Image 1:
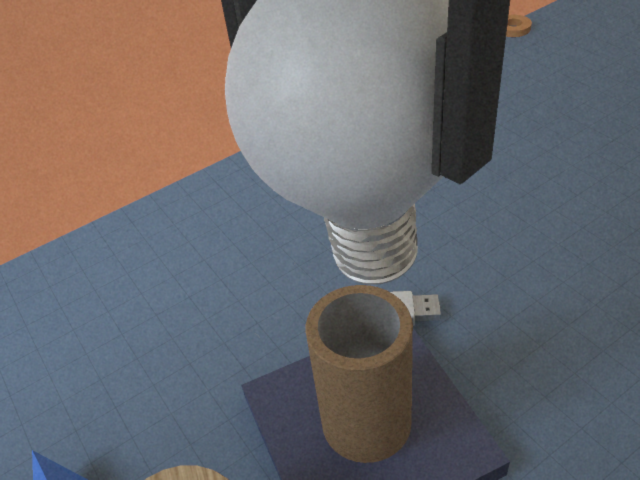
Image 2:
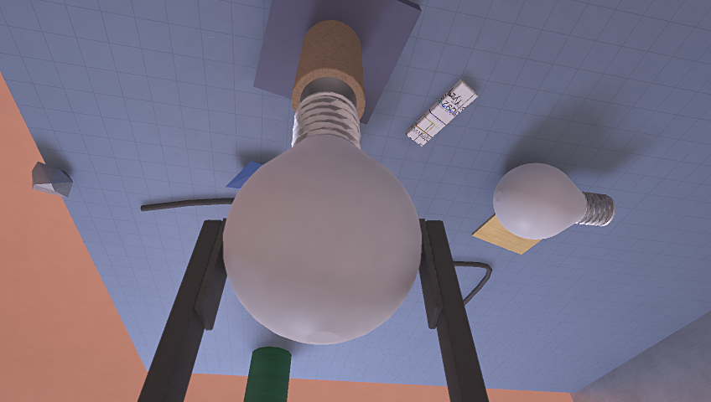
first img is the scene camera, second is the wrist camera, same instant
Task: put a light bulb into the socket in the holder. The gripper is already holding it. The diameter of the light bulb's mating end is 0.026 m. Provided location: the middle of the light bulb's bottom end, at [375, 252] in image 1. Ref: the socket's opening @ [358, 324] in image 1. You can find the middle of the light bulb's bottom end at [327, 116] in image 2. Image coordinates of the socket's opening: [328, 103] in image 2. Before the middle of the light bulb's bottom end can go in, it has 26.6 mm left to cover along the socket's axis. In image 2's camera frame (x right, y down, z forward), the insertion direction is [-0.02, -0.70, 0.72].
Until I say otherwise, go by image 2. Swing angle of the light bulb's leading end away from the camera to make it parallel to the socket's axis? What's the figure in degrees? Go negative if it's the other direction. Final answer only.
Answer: 7

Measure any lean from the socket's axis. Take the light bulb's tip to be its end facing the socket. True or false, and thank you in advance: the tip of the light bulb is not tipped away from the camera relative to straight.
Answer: True

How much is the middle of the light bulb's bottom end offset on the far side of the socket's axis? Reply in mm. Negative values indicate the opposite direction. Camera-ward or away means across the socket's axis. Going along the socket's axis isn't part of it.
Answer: -9.1

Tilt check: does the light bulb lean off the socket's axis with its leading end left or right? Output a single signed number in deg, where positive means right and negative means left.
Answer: -2

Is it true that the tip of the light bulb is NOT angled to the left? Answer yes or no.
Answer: no
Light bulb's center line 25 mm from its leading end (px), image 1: [367, 195]
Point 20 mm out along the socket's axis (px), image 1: [355, 283]
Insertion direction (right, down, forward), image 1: [0.09, 0.71, 0.70]
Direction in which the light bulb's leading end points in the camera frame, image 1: [0.16, 0.63, 0.76]
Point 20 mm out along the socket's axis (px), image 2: [327, 127]
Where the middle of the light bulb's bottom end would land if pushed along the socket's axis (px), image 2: [329, 85]
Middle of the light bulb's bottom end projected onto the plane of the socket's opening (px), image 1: [378, 308]

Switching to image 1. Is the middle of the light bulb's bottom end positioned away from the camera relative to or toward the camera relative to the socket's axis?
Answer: Away

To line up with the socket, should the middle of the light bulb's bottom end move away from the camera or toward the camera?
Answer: Toward
